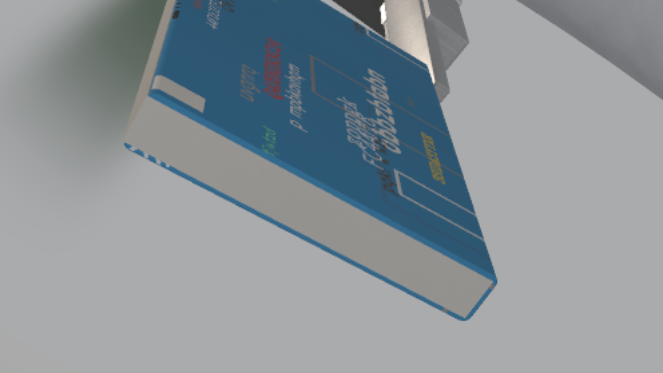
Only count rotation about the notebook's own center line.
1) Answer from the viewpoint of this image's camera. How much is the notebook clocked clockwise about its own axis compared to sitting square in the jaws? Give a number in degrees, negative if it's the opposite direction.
-4
